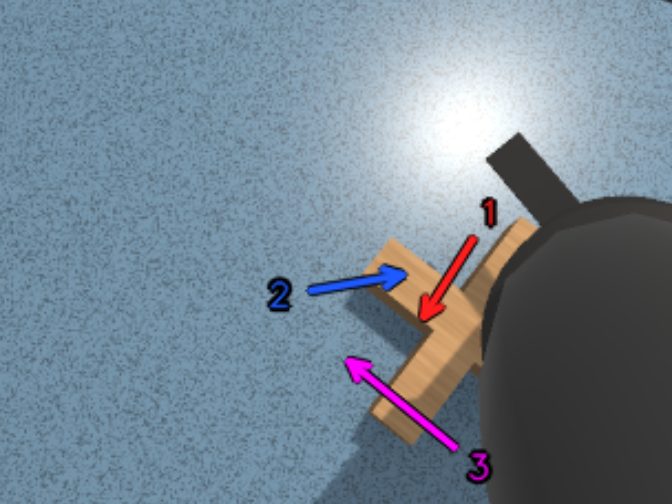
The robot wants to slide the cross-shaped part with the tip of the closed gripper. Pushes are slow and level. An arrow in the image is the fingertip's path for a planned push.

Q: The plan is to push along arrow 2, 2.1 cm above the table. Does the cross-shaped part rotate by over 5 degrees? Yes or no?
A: Yes
